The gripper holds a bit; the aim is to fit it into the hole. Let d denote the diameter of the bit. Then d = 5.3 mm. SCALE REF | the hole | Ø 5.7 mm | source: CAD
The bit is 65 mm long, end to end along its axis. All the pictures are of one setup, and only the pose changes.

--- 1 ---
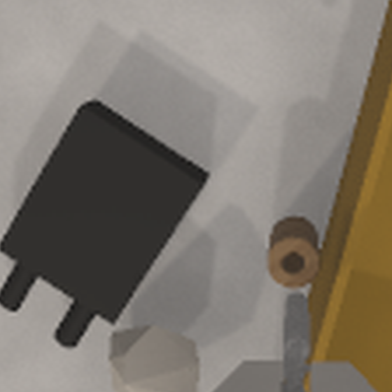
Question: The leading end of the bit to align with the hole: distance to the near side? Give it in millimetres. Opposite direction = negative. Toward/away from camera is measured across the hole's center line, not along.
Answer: 2.1

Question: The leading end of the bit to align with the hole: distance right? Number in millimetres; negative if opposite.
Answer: -0.8

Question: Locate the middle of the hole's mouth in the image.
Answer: (293, 263)

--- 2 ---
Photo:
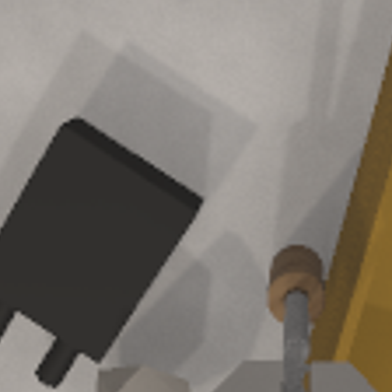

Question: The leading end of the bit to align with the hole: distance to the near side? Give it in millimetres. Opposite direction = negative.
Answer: 0.0

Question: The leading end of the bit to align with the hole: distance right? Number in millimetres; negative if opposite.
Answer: 0.0

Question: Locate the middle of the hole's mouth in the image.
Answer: (296, 300)

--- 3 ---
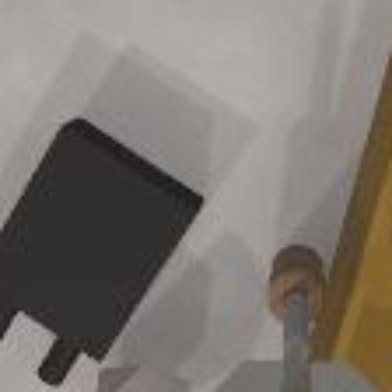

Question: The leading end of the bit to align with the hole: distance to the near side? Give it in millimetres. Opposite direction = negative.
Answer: -0.1

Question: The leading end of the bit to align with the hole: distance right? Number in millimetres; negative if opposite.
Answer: -0.1

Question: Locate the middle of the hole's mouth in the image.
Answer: (296, 300)

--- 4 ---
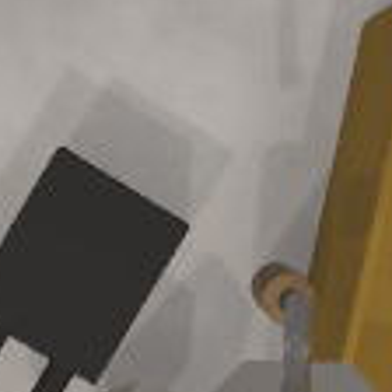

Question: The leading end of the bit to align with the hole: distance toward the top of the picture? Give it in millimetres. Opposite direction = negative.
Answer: -1.6

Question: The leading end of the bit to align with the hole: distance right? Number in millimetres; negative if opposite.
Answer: 1.3

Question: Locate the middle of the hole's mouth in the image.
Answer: (290, 300)

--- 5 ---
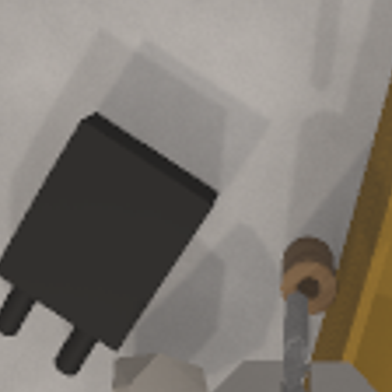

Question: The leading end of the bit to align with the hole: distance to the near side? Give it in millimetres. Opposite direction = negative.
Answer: 0.1

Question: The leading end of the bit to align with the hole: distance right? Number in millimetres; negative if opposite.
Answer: 2.9

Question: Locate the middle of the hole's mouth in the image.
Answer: (309, 289)

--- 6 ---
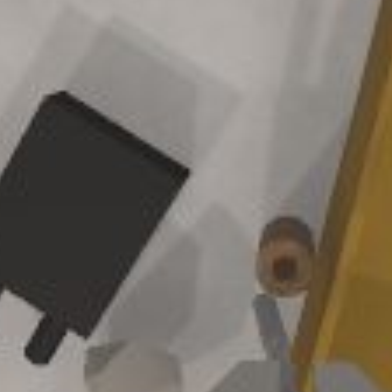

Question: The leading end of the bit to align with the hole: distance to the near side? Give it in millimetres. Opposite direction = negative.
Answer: 8.2

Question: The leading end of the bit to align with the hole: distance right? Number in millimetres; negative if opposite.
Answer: 4.1

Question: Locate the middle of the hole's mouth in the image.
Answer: (285, 269)

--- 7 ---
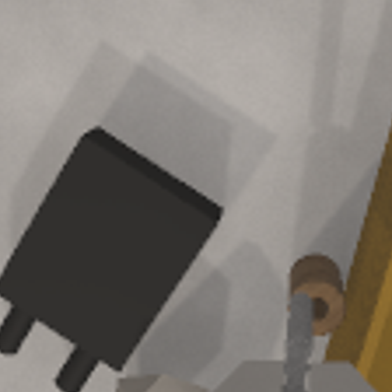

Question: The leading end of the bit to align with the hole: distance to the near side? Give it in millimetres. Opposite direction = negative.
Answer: -3.0

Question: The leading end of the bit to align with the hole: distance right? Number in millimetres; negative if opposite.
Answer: 3.6

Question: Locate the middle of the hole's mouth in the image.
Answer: (317, 309)

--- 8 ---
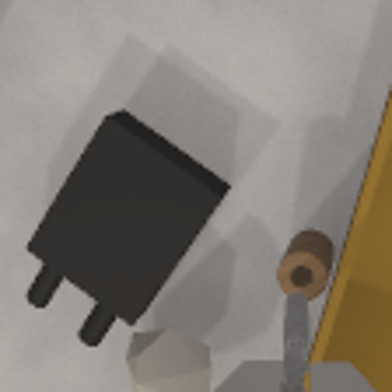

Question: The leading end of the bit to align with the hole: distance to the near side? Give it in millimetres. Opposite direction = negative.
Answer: -3.0

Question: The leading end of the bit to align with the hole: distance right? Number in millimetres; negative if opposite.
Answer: -0.8

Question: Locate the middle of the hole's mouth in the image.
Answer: (302, 276)
